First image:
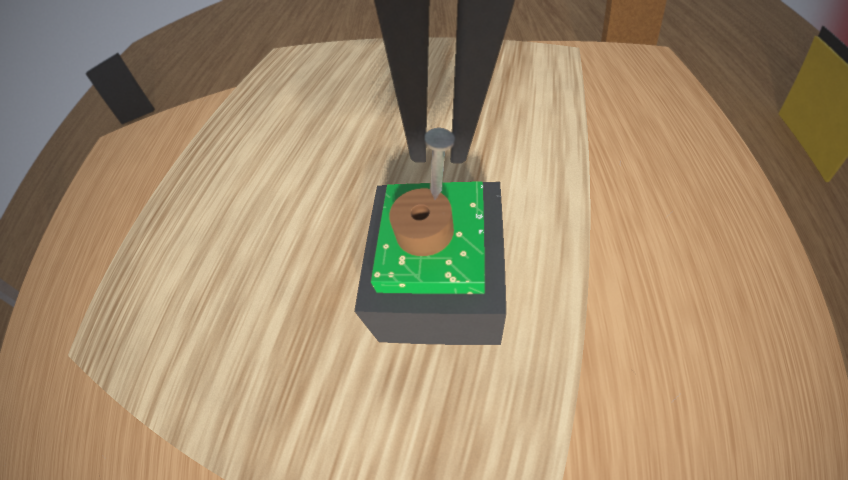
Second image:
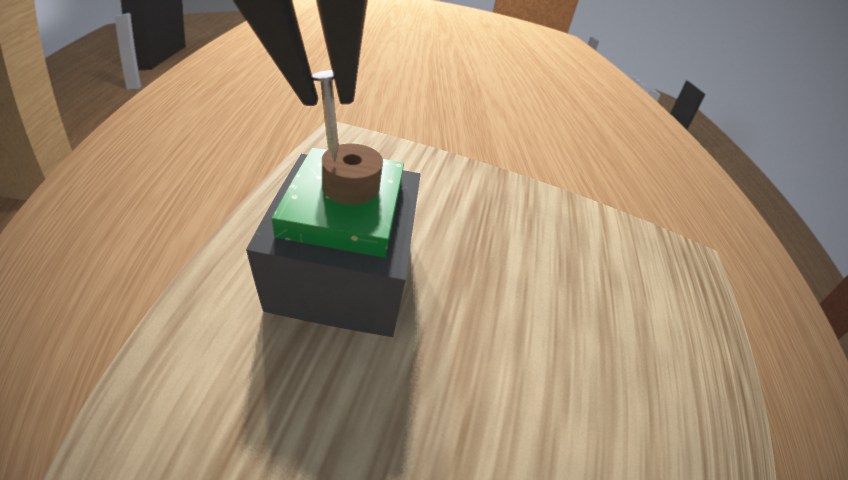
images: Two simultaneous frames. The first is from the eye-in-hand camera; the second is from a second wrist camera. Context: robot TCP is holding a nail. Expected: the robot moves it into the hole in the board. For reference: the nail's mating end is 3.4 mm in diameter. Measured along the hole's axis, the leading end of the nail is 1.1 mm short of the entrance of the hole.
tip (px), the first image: [435, 199]
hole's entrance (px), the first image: [420, 212]
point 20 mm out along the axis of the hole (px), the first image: [409, 167]
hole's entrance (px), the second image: [352, 159]
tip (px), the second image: [335, 161]
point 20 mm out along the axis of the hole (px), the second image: [357, 101]
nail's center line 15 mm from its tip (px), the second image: [329, 115]
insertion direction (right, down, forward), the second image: [-0.17, 0.70, 0.70]
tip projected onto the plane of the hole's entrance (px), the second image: [334, 164]
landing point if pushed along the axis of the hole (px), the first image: [435, 201]
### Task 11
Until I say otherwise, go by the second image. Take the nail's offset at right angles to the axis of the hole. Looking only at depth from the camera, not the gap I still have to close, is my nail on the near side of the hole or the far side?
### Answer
It's on the near side.
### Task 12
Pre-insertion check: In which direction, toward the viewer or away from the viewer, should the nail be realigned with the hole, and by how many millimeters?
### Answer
Away from the viewer, 3.1 mm
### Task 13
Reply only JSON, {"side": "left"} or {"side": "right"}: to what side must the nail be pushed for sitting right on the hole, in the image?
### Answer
{"side": "right"}
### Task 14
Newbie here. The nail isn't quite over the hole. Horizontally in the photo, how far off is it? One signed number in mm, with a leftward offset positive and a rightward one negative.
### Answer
+5.3 mm
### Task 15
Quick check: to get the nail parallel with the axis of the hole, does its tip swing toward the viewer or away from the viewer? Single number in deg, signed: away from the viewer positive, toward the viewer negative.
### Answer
6
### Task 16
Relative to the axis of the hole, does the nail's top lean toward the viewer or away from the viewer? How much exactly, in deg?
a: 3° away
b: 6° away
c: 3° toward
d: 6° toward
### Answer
b
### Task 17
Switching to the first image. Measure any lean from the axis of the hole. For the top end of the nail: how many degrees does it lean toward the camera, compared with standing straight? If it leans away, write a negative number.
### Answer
+6°
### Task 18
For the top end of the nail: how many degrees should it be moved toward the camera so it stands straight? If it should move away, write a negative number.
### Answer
-6°
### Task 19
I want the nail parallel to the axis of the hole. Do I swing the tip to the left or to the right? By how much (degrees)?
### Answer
8° right
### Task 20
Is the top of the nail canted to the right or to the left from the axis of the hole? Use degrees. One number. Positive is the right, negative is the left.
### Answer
8
